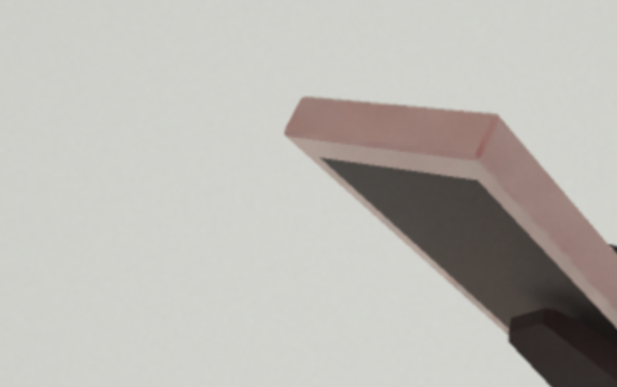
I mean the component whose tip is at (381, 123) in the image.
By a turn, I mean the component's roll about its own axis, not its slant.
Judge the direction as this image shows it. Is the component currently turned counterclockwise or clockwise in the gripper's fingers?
clockwise
